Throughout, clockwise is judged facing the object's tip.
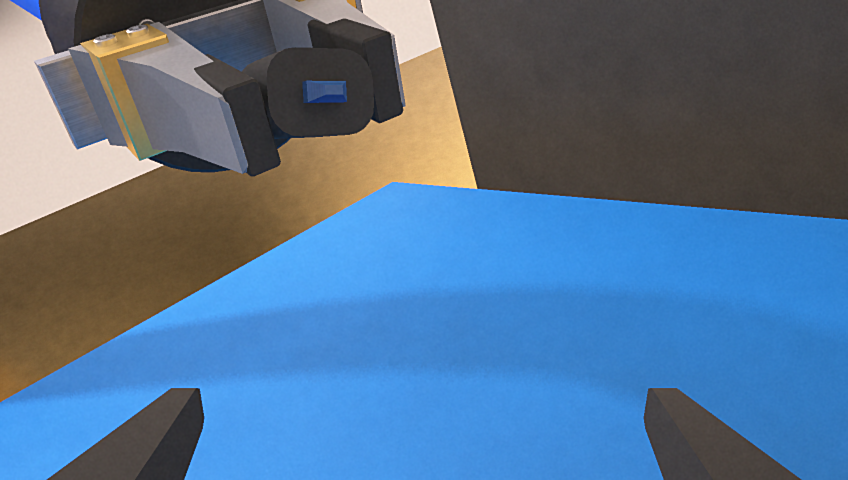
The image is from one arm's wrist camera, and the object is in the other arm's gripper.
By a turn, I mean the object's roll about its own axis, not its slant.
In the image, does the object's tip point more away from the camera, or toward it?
Toward

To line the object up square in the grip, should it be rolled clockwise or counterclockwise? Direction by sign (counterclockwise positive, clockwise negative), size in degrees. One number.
19
